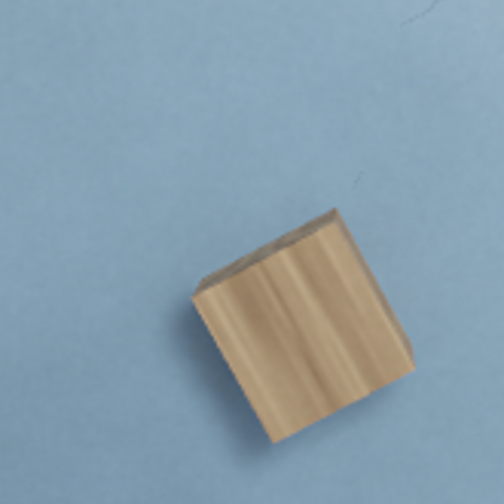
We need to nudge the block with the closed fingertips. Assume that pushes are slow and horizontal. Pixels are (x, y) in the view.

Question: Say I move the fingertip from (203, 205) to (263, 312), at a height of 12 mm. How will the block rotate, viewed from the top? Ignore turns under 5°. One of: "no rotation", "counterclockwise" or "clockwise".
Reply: counterclockwise
